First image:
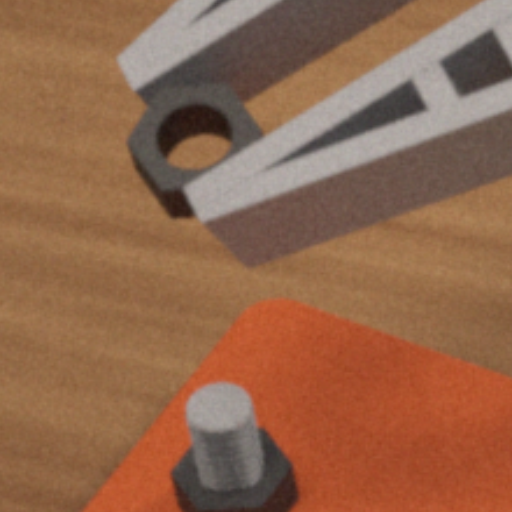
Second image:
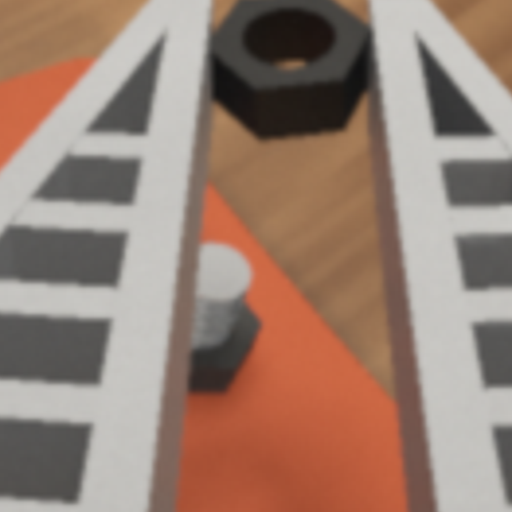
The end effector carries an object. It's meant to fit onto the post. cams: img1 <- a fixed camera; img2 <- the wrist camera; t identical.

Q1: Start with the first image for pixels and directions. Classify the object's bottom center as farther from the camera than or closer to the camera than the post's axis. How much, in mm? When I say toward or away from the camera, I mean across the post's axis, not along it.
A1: farther, 1.3 mm
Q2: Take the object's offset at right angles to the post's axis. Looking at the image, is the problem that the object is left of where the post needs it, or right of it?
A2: It's right of it.
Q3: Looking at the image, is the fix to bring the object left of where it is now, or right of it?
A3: The fix is to bring it left.
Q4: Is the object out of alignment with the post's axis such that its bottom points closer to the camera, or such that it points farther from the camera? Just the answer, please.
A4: farther
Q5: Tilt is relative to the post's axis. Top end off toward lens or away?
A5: toward
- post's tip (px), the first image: [218, 405]
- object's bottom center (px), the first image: [203, 167]
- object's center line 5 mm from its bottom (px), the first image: [197, 144]
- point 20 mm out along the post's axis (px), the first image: [193, 288]
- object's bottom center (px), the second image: [291, 91]
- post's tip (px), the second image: [216, 270]
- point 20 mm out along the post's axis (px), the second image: [252, 164]
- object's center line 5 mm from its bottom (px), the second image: [289, 51]
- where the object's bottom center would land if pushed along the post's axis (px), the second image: [219, 300]
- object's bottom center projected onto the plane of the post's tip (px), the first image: [249, 391]
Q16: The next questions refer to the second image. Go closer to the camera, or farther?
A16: Farther.
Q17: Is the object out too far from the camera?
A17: No
